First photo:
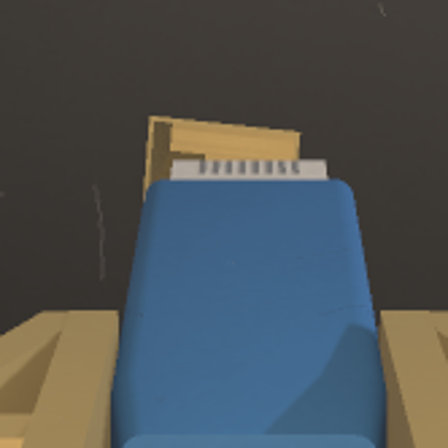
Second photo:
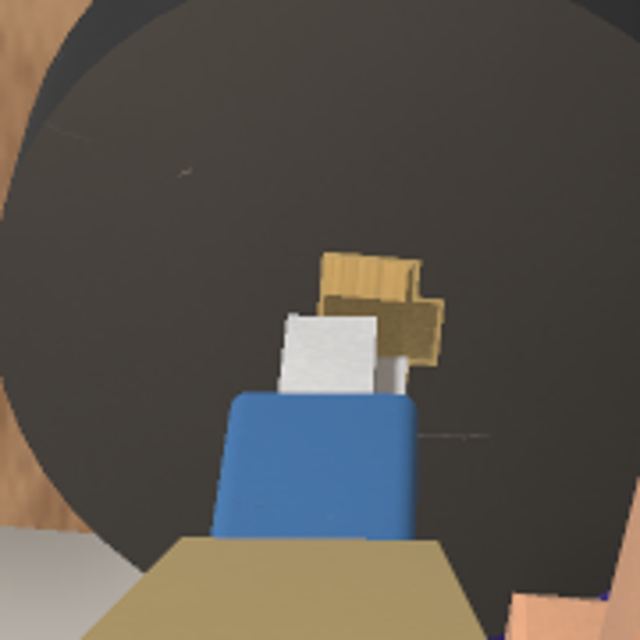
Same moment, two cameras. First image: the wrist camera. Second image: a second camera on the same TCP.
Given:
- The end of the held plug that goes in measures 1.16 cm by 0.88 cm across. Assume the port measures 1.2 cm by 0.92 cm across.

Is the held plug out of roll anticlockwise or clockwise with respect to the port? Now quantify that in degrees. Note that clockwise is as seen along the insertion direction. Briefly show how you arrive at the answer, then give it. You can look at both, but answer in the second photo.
Across its leading end, its midline runs from [274, 384] to [392, 386]
Matched to the port, that would run from [274, 380] to [391, 390]
So it's rolled about 5° anticlockwise
So: Anticlockwise, 5°

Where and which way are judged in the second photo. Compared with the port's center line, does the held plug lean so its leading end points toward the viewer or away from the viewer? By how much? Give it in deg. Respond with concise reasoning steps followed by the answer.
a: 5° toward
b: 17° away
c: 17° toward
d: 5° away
Leading end at [333, 385]
20 mm back along its center line: [322, 515]
If it were straight, that would be at [322, 537]
The difference has a component of 20.9 px toward the viewer
At about 11.96 px/mm, that's 20.9 / 11.96 = 1.7 mm
Its tail end leans asin(1.7 / 20) = 5° that way, so its leading end points away from the viewer
So: d

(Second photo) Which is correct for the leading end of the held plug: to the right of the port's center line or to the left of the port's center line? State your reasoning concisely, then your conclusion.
Leading end at [333, 385], port at [365, 326]
Gap along the axis ≈ 15.1 mm
Pushed straight in, it lands at [340, 285]
Its miss has a component of 27.6 px to the left
Scale that way ≈ 12.51 px/mm
Offset = 27.6 / 12.51 = 2.2 mm
So: Left

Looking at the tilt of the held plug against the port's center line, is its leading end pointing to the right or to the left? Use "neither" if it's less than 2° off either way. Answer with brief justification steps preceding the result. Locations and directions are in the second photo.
Leading end at [333, 385]
20 mm back along its center line: [322, 515]
If it were straight, that would be at [322, 537]
The difference has a component of 1.5 px to the left
At about 14.52 px/mm, that's 1.5 / 14.52 = 0.1 mm
Its tail end leans asin(0.1 / 20) = 0° that way
So: neither

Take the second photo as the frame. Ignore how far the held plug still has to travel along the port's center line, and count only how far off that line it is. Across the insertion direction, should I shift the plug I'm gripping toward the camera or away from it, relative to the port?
I should shift it away from the camera.
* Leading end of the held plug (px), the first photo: [249, 200]
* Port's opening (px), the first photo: [221, 167]
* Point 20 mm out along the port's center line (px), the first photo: [193, 244]
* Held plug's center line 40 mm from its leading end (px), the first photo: [249, 412]
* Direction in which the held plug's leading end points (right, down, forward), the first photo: [0.00, -0.23, 0.97]
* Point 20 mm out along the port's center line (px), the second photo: [358, 462]
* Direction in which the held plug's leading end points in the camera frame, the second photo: [0.00, -0.56, 0.83]
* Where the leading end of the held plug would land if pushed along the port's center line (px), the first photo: [264, 146]

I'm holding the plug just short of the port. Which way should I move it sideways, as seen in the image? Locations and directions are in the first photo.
Left.
